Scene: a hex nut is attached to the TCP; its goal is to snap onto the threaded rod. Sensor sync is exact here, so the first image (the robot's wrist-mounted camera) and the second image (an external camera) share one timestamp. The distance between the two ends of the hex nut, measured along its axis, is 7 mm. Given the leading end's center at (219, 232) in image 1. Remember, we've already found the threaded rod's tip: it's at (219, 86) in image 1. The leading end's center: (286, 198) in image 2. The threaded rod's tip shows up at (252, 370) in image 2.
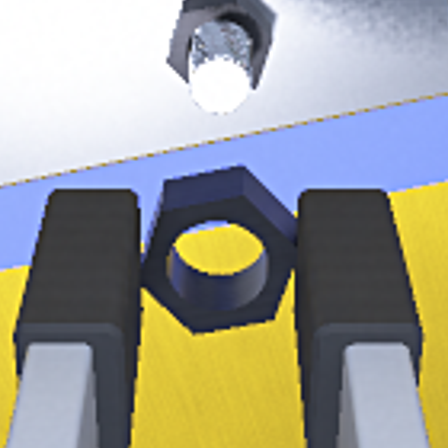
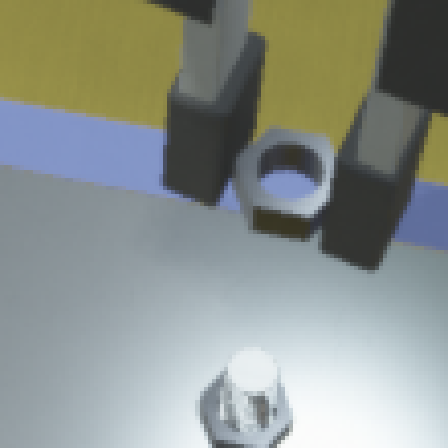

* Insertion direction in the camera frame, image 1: [0.02, -0.46, 0.89]
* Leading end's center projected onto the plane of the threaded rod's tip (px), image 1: (219, 57)

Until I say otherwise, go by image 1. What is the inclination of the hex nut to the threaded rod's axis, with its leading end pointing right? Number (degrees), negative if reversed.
1
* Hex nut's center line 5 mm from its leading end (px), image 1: (218, 257)

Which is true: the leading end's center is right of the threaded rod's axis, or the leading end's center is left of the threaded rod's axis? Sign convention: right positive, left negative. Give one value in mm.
0
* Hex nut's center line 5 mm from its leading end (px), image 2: (289, 178)
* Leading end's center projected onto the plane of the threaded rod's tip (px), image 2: (262, 349)

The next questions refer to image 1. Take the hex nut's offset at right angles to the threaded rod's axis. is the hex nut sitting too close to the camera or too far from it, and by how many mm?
too close to the camera, 4 mm

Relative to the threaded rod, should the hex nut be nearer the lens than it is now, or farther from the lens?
Farther
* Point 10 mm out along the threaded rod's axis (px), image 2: (257, 340)
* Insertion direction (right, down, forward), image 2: [0.05, 0.56, 0.83]

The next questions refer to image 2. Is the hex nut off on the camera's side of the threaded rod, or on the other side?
the other side

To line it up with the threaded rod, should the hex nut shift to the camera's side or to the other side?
the camera's side
